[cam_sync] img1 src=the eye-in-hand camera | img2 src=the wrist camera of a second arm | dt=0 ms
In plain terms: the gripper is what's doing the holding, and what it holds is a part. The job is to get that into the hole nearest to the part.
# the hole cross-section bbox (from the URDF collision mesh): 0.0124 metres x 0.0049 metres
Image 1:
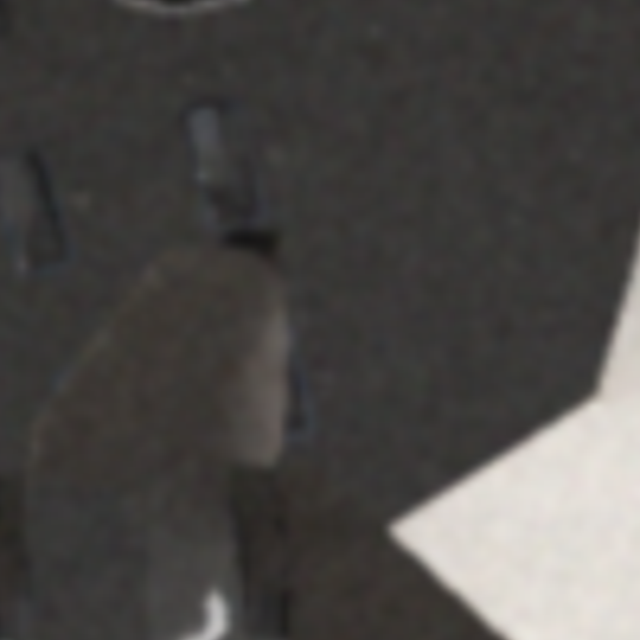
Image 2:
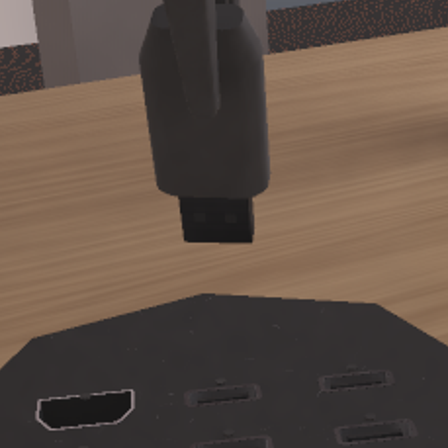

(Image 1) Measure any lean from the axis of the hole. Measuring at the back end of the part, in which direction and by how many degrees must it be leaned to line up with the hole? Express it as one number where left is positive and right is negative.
-19°
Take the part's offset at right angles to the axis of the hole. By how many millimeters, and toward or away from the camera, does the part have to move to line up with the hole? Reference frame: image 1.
2.1 mm toward the camera.
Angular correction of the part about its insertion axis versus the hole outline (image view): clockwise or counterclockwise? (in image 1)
counterclockwise
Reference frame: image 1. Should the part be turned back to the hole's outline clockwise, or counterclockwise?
counterclockwise
